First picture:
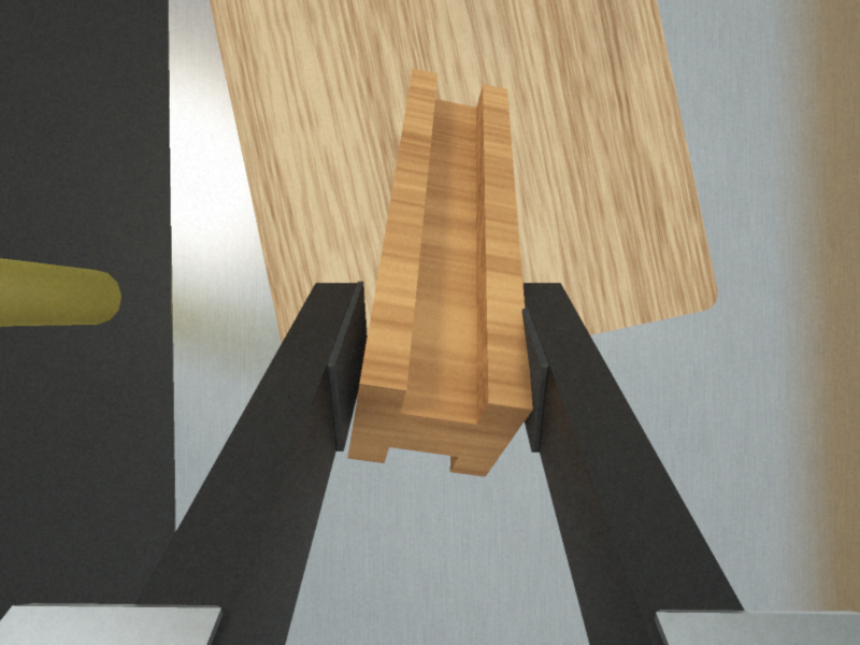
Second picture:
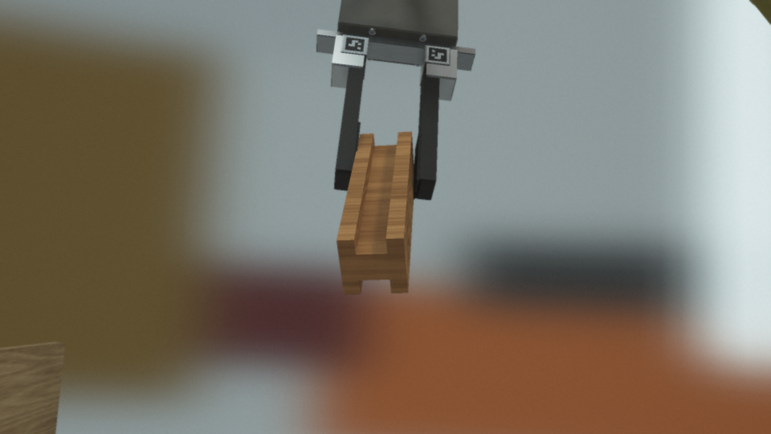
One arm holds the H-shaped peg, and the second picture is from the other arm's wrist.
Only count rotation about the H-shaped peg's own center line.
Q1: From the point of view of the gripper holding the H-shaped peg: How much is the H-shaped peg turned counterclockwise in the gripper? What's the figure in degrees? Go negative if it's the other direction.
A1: -12
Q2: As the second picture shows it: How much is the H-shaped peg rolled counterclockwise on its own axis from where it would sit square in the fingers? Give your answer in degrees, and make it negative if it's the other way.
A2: 12
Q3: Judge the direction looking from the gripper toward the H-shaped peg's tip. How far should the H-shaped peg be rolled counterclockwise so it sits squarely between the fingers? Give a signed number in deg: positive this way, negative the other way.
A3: 12
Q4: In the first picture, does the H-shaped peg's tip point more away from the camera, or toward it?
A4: Away
